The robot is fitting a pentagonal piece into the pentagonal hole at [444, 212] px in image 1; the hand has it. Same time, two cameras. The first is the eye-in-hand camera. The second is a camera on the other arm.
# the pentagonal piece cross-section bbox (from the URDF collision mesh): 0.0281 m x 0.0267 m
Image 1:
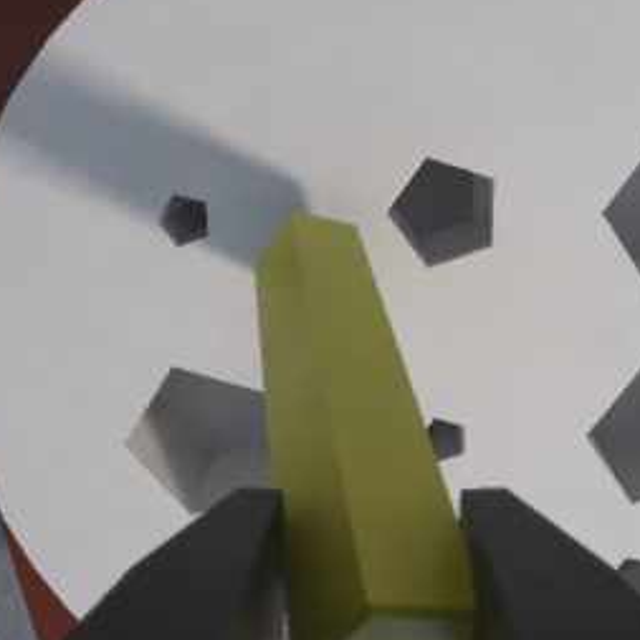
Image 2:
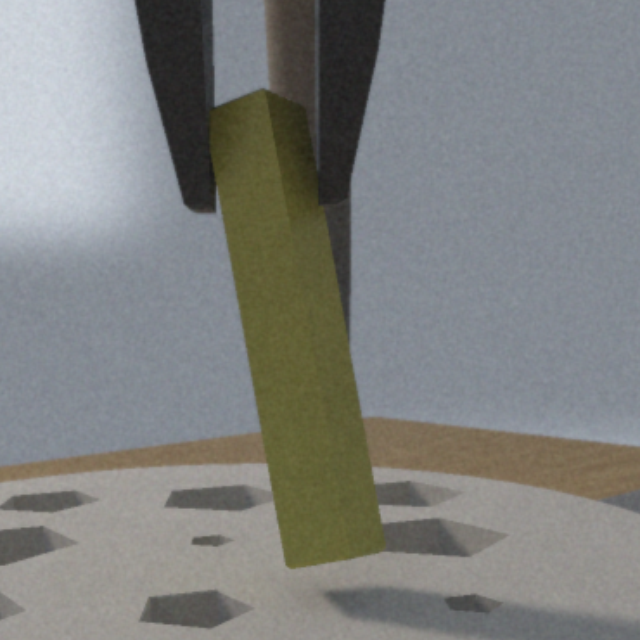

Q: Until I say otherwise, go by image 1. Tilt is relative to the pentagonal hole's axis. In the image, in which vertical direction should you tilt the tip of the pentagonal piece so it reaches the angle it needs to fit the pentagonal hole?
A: Down

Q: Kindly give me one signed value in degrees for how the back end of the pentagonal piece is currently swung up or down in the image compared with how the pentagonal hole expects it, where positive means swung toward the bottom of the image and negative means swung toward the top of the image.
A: +15°

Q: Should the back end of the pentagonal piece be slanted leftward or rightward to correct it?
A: It should be slanted leftward.

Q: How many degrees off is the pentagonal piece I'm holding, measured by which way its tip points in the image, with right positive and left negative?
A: -9°

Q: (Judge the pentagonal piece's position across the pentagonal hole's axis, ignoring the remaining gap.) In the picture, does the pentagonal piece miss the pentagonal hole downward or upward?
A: It misses downward in the picture.

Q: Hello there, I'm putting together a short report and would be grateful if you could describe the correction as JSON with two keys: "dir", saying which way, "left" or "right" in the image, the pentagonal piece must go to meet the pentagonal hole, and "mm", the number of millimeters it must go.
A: {"dir": "right", "mm": 35.9}

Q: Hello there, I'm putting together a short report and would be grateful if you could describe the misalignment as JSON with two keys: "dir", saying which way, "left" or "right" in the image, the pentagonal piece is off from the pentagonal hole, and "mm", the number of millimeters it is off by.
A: {"dir": "left", "mm": 35.9}
